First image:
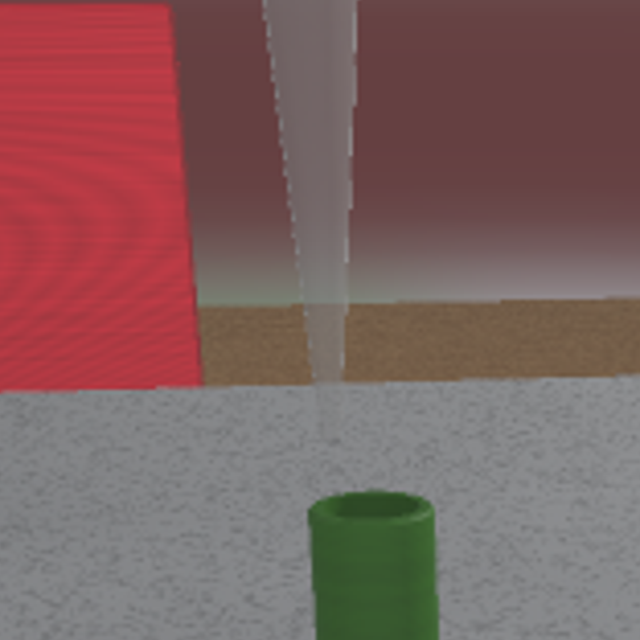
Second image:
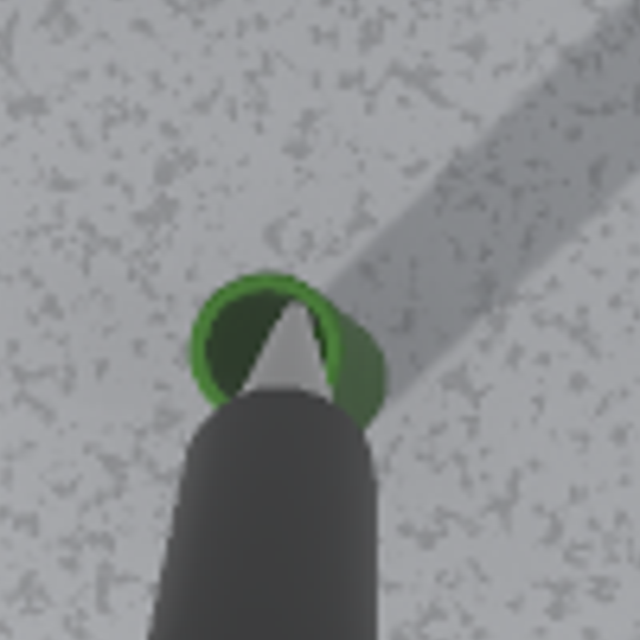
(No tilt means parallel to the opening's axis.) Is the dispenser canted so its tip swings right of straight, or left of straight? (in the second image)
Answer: Left

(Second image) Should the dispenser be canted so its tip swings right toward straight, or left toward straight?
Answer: Right

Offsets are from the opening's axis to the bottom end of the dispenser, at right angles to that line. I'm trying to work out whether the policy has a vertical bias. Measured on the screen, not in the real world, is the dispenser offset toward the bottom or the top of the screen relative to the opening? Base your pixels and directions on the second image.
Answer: Top

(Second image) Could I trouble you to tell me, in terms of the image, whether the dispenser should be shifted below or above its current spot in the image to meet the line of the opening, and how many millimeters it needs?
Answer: Below, 3 mm

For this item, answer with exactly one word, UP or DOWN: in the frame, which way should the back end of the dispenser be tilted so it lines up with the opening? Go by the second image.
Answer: UP

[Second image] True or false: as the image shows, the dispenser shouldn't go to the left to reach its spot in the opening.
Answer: False
